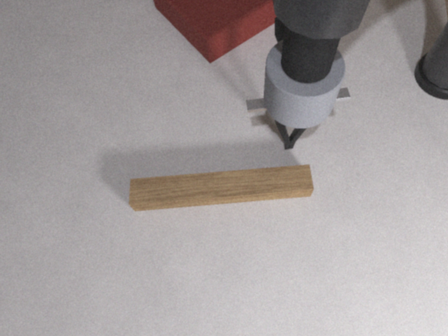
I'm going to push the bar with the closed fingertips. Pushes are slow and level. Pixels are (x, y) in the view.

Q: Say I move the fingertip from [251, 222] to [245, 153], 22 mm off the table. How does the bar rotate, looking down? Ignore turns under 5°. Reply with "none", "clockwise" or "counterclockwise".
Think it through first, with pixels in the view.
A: In the view, it goes mostly up.
The center of mass is at [222, 187].
The push's line passes right of the center of mass.
Pushing up, right of the center of mass, turns it counterclockwise.
Answer: counterclockwise
